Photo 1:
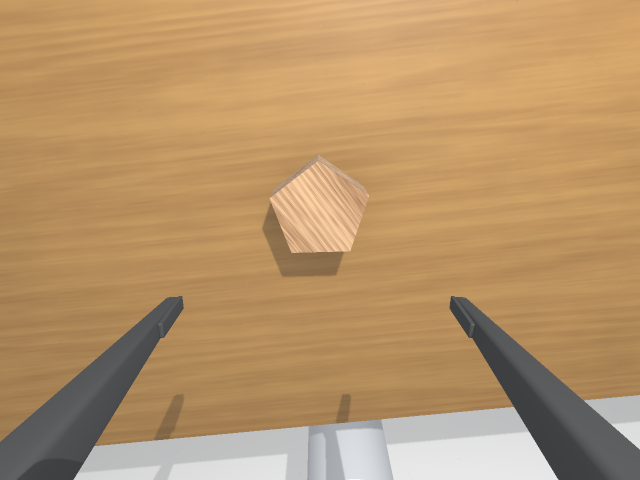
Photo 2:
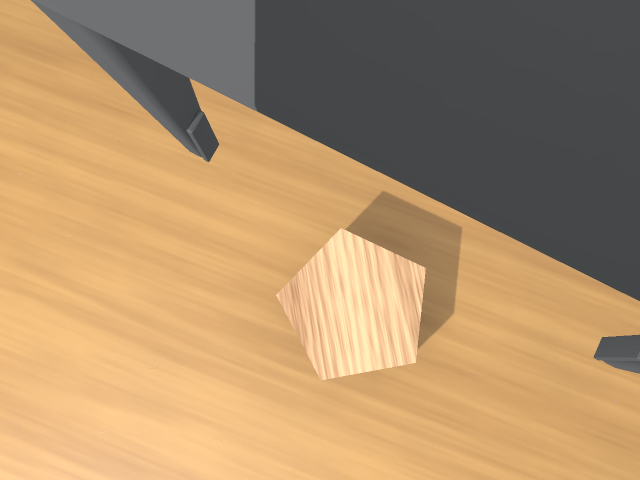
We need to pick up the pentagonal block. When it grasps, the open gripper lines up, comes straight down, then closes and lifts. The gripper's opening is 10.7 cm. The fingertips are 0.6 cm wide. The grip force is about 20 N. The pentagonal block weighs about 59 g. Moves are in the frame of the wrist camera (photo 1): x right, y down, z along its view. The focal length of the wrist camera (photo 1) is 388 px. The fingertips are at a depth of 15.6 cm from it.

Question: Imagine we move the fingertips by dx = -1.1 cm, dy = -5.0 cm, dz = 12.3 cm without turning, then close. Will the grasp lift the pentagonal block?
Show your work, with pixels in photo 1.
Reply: Open fingertips: [228, 204] and [377, 204]
Their height above the table: 1.4 cm
Way in: clear.
The fingers overlap it by 2.0 cm from their tips.
Width at the pads: 6.1 cm
Once gripped, the pads press on it about 20° from head-on.
Weight: about 59 g
Center of mass: [319, 206], 0.1 cm horizontally from the middle of where it's gripped
The pads can hold that.
Answer: Yes
